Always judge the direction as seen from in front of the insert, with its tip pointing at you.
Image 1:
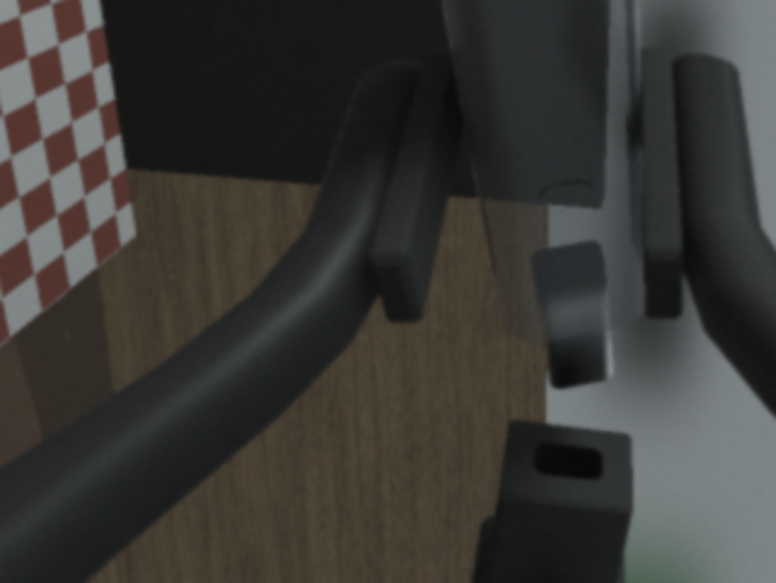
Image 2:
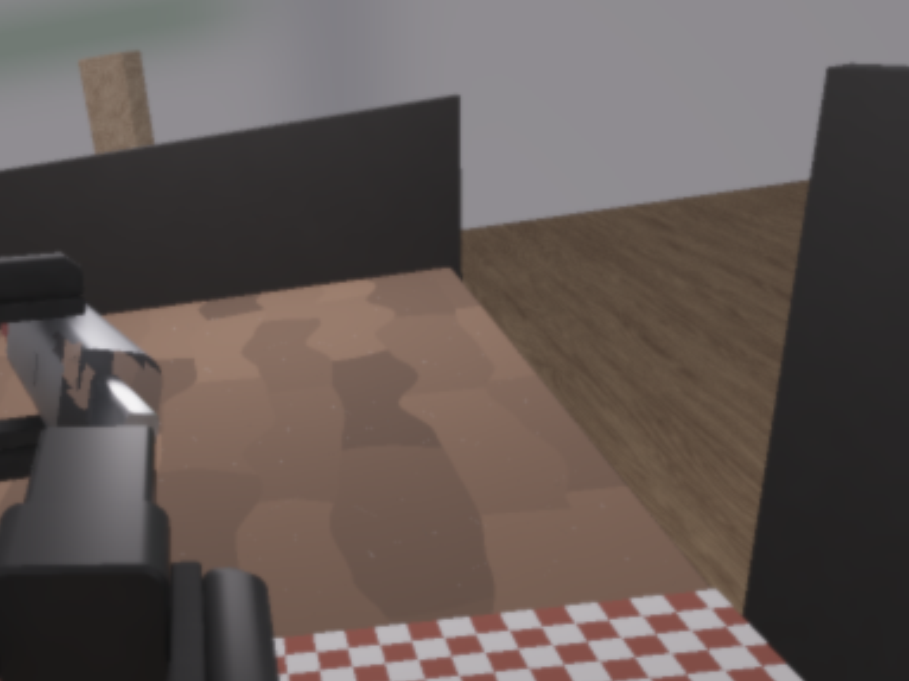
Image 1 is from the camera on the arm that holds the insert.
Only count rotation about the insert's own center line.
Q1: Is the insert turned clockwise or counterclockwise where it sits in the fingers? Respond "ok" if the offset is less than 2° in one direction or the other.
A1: clockwise
